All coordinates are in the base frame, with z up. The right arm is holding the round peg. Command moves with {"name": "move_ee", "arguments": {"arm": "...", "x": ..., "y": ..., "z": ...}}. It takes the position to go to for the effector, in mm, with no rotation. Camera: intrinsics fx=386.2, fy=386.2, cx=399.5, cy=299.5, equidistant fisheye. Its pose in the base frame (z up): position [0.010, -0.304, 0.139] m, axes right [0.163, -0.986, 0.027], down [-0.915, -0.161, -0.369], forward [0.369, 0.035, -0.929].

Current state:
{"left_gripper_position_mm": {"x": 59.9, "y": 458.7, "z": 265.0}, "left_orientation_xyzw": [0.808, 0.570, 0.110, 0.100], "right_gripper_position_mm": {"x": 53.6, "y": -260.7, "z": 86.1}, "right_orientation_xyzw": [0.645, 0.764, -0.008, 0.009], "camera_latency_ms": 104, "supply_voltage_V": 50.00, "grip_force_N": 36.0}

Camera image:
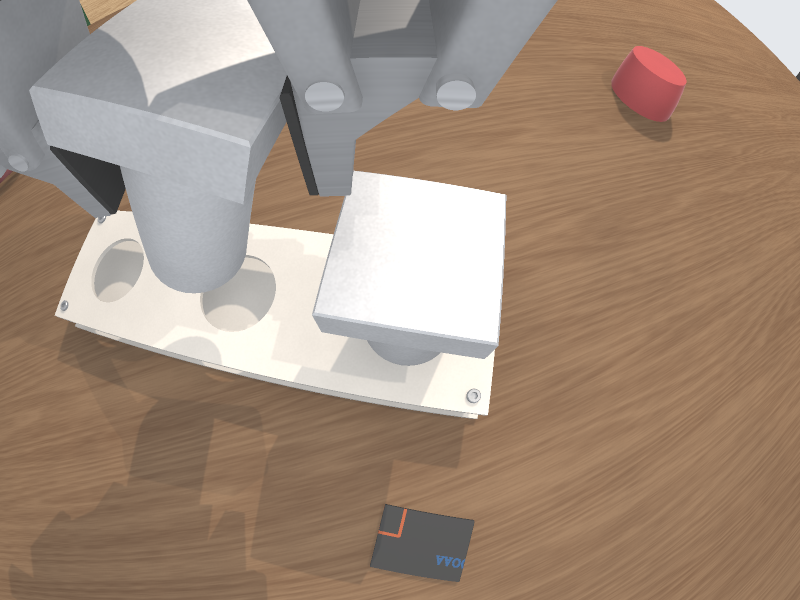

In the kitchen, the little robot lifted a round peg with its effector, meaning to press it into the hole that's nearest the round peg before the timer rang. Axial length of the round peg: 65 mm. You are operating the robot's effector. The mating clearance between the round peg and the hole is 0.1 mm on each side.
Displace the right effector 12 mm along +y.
{"name": "move_ee", "arguments": {"arm": "right", "x": 53.6, "y": -248.7, "z": 86.1}}
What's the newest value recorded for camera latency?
104 ms
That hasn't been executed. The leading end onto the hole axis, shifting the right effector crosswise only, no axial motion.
{"name": "move_ee", "arguments": {"arm": "right", "x": 53.6, "y": -260.7, "z": 86.1}}
